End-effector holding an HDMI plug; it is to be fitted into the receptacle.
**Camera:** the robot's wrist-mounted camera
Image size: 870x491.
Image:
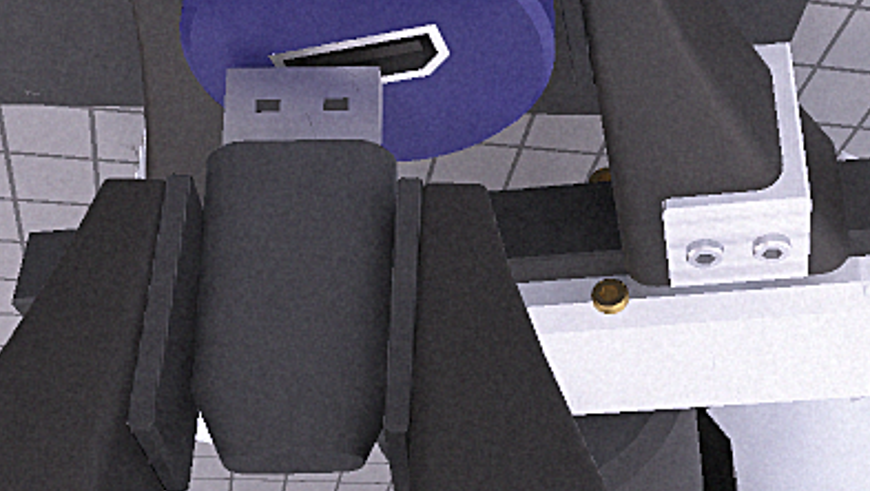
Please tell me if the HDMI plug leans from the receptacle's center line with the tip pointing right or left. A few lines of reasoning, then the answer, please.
Tip at [306, 78]
30 mm back along its center line: [296, 380]
If it were straight, that would be at [280, 368]
The difference has a component of 16.0 px right
At about 12.12 px/mm, that's 16.0 / 12.12 = 1.3 mm
Its rear end leans asin(1.3 / 30) = 2° that way, so its tip points left
=> left
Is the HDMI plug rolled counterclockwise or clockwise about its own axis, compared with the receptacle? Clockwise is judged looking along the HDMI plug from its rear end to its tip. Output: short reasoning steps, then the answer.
Across its tip, its midline runs from [231, 79] to [381, 77]
Matched to the receptacle, that would run from [238, 91] to [376, 65]
So it's rolled about 17° clockwise
=> clockwise
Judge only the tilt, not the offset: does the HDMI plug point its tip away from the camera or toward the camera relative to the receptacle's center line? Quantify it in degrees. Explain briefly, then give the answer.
If it were straight, the HDMI plug would be seen about 53° from end-on
It's seen about 57° from end-on
Its rear end leans 57 - 53 = 4° away from the camera, so its tip points toward the camera
=> 4° toward
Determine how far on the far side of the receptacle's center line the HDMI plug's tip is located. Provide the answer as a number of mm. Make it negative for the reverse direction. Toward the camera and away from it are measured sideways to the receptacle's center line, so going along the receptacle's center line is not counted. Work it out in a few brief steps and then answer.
Tip at [306, 78], receptacle at [363, 62]
Gap along the axis ≈ 0.7 mm
Pushed straight in, it lands at [307, 72]
Its miss has a component of 15.9 px away from the camera
Scale that way ≈ 6.67 px/mm
Offset = 15.9 / 6.67 = 2.4 mm
=> 2.4
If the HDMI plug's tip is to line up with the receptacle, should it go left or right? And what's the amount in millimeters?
5.2 mm right
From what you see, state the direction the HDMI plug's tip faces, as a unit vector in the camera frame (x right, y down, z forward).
[-0.04, -0.92, 0.39]
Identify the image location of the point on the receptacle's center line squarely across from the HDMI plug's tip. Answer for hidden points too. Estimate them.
[363, 68]
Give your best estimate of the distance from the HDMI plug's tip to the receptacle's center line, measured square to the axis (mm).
5.7
